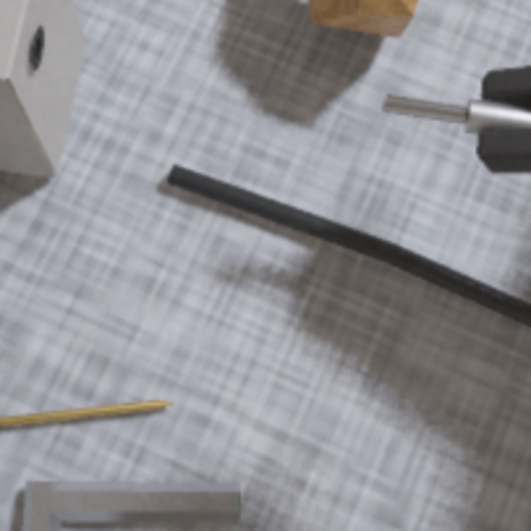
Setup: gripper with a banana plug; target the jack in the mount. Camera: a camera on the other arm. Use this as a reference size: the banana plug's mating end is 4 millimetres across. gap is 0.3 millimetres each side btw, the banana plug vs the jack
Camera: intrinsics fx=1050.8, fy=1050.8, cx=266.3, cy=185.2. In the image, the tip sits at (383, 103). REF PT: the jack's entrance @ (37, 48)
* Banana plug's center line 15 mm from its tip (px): (453, 113)
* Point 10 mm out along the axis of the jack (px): (84, 55)
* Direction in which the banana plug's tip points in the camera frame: [-0.99, -0.15, 0.02]
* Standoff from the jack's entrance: 74.2 mm
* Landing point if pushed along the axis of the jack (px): (39, 51)
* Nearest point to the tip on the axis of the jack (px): (384, 99)
